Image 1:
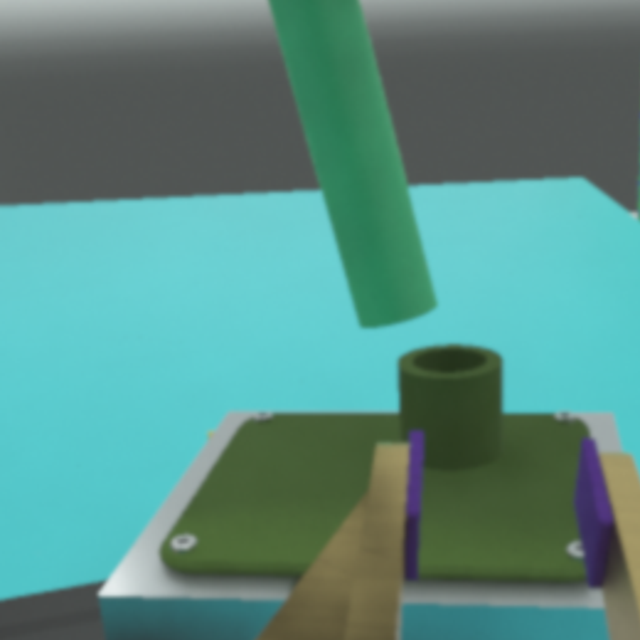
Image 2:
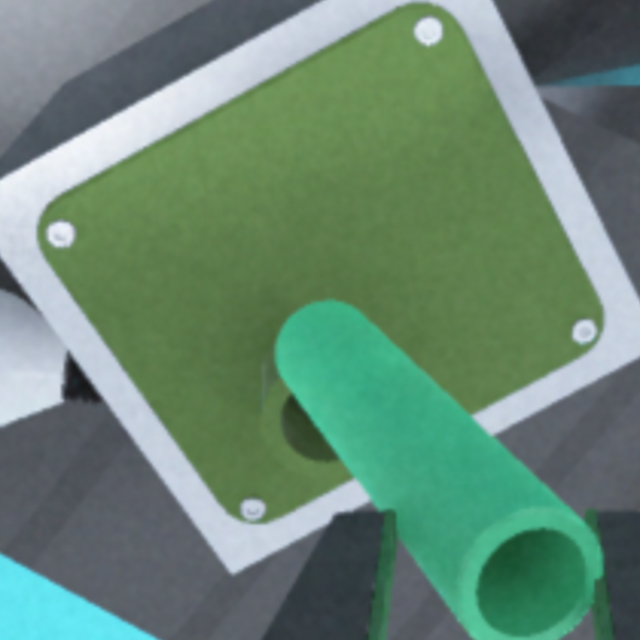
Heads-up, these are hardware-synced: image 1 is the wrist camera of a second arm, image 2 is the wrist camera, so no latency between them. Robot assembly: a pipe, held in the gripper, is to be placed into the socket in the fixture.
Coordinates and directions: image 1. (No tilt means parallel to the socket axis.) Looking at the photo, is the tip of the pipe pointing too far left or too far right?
It's pointing too far right.
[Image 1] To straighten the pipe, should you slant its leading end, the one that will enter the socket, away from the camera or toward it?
away
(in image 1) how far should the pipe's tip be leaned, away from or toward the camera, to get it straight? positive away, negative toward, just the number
+4°
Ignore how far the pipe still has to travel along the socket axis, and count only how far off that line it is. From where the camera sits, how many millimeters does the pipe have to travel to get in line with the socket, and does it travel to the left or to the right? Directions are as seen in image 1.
10.0 mm, to the right
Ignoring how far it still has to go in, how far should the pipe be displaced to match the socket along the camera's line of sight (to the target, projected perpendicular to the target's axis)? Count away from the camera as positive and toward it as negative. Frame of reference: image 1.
+15.6 mm
